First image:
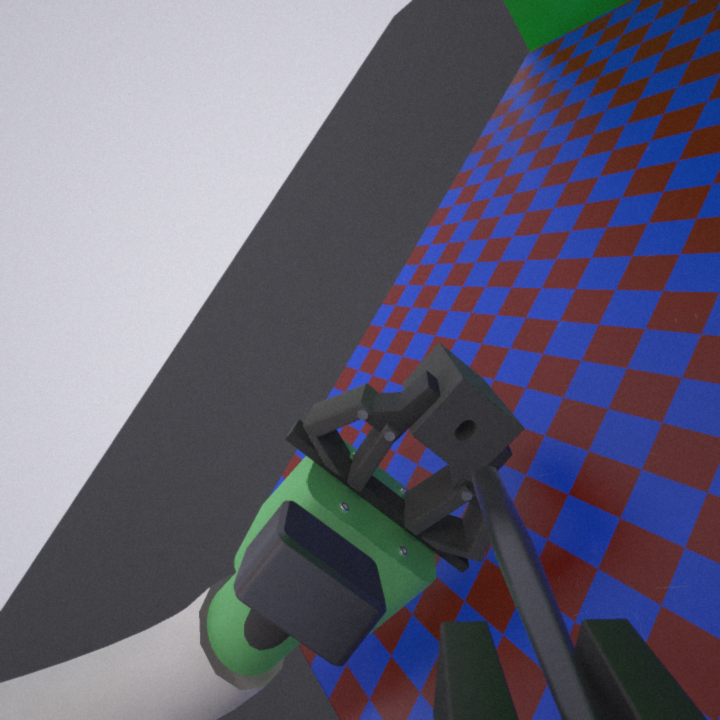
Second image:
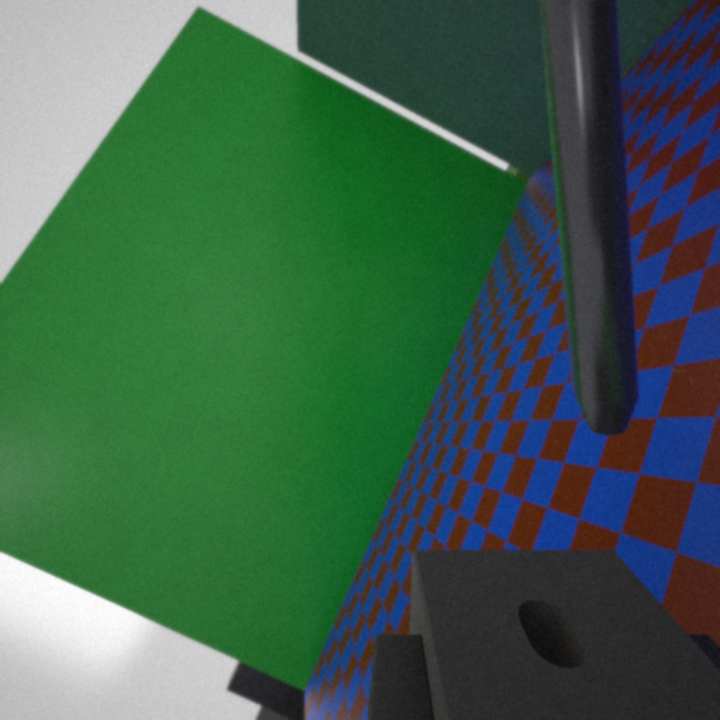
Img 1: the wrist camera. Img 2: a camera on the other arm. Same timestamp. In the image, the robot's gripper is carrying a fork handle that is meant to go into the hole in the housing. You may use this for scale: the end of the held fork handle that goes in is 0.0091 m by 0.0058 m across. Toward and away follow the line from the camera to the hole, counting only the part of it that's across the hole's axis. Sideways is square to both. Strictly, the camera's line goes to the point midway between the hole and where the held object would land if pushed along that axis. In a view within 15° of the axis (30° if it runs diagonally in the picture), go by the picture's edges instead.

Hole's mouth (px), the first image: (465, 430)
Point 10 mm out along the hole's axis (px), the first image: (470, 440)
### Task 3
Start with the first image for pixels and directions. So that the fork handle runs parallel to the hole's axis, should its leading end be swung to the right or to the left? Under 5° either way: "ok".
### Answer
ok
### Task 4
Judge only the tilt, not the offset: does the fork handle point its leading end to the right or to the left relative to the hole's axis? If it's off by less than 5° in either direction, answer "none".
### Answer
none
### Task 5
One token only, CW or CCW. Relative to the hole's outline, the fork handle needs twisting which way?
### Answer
CCW
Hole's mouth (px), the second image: (550, 630)
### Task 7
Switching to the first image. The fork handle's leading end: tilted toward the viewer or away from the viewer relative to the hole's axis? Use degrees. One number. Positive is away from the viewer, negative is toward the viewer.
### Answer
10
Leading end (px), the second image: (605, 425)
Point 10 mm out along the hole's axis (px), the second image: (558, 565)
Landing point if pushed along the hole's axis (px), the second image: (574, 643)
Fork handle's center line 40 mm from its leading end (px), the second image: (577, 26)
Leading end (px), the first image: (483, 472)
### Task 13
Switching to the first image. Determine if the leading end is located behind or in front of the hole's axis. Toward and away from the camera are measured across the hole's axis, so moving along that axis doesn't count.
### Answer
Behind
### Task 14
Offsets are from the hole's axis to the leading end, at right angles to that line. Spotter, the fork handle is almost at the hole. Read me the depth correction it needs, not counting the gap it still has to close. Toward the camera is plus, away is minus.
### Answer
+2.8 mm
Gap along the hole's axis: 29.7 mm
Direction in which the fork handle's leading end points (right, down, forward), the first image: [0.15, -0.09, 0.98]
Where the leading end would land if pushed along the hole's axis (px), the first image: (466, 436)
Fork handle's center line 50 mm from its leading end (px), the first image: (514, 550)
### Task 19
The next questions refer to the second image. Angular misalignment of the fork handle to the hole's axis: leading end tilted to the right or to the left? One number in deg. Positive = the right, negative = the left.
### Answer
10
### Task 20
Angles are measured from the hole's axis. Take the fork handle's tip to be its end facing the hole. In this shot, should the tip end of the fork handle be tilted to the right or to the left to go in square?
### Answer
It should be tilted to the left.
